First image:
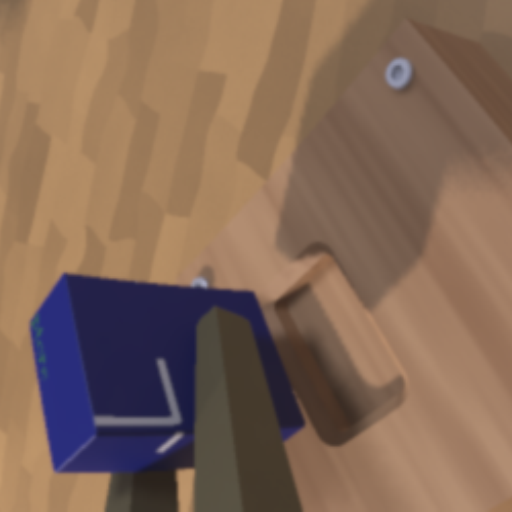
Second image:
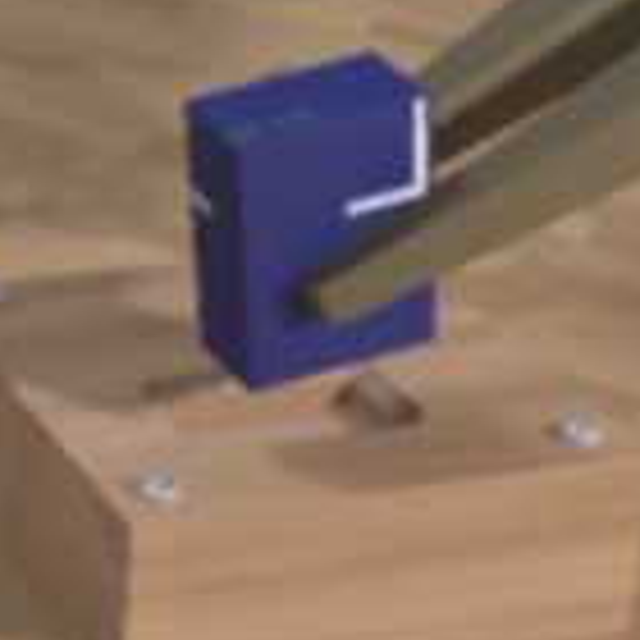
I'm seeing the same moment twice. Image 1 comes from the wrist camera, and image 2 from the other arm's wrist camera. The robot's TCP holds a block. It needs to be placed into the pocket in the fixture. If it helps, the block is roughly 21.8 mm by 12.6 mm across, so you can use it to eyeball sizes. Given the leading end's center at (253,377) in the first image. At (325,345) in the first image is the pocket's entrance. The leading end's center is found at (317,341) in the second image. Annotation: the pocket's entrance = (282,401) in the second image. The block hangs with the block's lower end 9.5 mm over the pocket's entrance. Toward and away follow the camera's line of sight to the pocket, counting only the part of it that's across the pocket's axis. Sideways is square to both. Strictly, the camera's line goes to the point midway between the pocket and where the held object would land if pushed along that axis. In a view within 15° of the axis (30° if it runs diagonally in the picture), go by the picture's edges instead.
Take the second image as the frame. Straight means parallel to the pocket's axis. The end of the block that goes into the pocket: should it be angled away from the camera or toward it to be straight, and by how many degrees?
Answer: Toward the camera, 7°

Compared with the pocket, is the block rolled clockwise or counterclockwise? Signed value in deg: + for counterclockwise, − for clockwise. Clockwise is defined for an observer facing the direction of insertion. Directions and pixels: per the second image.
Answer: 1

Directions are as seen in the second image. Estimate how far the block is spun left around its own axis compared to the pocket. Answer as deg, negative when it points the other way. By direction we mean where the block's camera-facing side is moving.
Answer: -1

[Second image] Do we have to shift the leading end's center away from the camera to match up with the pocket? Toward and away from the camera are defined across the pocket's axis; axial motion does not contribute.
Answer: yes

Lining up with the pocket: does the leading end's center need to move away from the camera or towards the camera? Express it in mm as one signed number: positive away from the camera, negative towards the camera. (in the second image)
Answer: 5

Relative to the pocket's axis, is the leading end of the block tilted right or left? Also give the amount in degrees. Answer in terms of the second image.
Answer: 6° right

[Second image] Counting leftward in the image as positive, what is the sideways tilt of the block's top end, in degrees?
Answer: 6°

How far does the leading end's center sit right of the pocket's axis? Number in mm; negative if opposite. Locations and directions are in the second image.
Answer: 3

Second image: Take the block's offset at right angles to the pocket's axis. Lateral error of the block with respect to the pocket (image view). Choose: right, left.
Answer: Right
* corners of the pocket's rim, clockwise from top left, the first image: (261,305), (319,251), (400,388), (330,437)
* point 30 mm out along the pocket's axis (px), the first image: (152,369)
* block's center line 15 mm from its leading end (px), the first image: (157,377)
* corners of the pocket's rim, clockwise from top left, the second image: (155,386), (351,362), (410,415), (209,442)
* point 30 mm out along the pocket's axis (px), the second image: (304,138)
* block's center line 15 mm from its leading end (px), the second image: (311,214)
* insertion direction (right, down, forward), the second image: [-0.03, 0.91, 0.42]
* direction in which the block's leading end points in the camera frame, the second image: [0.10, 0.86, 0.50]
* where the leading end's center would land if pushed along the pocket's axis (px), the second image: (310,423)
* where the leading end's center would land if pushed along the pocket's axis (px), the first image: (301,368)

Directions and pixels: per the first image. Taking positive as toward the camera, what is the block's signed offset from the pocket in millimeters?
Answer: -5 mm

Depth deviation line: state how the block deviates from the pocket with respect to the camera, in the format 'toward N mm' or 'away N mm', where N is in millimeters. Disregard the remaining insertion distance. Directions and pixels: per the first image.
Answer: away 5 mm
